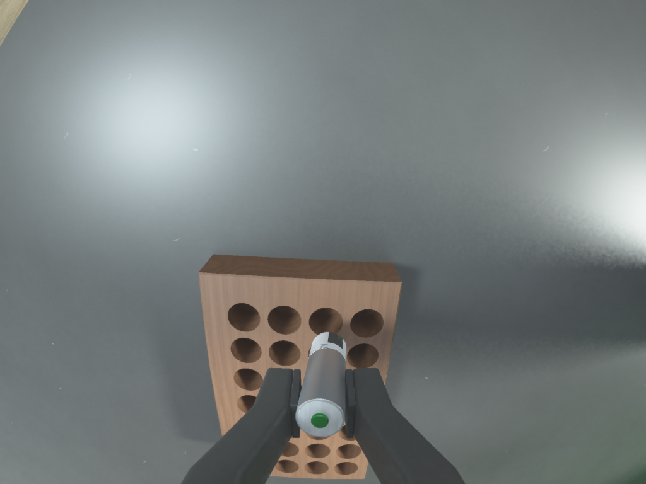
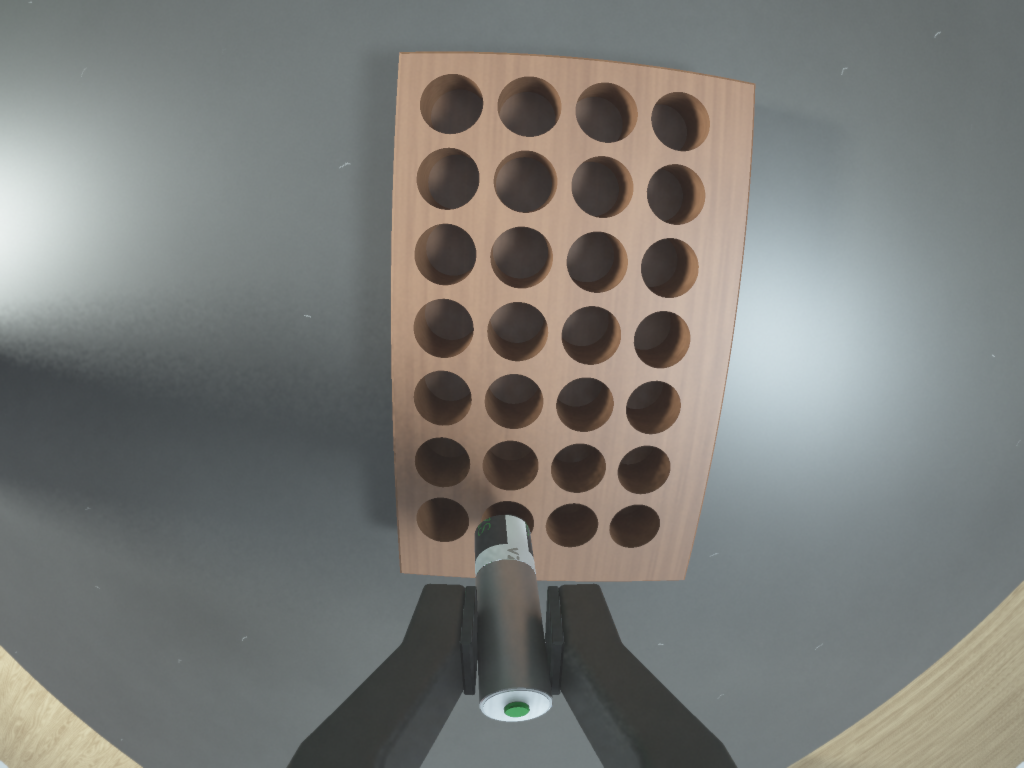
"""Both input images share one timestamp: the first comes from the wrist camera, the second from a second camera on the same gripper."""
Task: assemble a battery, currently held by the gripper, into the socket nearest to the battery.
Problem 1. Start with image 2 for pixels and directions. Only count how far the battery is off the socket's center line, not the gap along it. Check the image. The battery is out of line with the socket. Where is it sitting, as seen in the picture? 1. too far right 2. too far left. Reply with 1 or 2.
2

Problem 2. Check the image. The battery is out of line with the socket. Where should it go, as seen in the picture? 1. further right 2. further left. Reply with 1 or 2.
1

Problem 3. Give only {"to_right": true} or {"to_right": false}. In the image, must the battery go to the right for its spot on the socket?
{"to_right": true}

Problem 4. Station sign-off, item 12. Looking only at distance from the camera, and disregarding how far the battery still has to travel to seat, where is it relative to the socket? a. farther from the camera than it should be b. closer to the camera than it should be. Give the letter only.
b

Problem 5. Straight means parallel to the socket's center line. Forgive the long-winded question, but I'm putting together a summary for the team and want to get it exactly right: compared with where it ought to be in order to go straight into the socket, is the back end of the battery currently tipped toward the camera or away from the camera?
Away

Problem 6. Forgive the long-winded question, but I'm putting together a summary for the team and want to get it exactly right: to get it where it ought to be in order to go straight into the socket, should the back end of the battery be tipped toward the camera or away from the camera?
Toward

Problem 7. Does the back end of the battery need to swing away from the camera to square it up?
No

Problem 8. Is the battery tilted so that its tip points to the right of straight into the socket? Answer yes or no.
no
